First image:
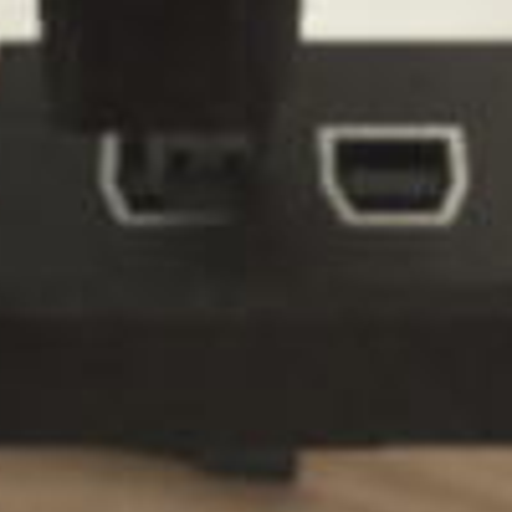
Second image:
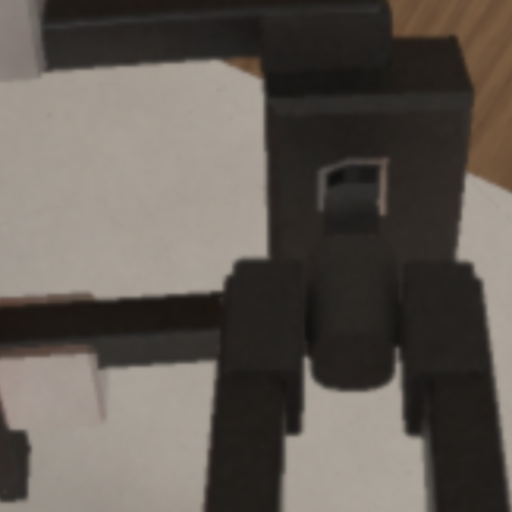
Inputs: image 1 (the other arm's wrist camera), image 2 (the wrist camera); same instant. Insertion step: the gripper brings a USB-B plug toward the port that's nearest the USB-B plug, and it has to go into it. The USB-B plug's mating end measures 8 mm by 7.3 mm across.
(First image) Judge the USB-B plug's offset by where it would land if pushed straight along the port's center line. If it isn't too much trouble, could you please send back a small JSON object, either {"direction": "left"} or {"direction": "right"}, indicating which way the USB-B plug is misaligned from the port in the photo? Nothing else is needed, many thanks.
{"direction": "right"}
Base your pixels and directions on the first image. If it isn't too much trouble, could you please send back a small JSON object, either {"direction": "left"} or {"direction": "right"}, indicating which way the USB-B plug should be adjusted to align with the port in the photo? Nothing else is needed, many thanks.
{"direction": "left"}
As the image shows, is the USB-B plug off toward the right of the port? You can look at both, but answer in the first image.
Yes
